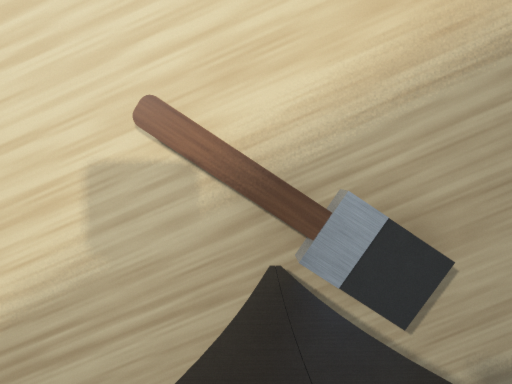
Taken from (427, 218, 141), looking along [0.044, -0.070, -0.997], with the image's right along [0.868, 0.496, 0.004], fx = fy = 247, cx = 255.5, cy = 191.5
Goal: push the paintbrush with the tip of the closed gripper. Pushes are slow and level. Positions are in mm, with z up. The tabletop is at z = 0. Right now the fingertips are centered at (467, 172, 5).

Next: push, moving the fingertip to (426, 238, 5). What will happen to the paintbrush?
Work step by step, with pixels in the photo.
The push goes from (274, 276) to (271, 137).
In the photo, it goes mostly up.
The center of mass is at (316, 222).
The push's line passes left of the center of mass.
Pushing up, left of the center of mass, turns it clockwise.
Answer: It slides, and turns clockwise by about 25° (seen from above).

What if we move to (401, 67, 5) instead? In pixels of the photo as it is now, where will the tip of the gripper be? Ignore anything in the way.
(88, 372)

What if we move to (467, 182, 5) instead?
(284, 260)
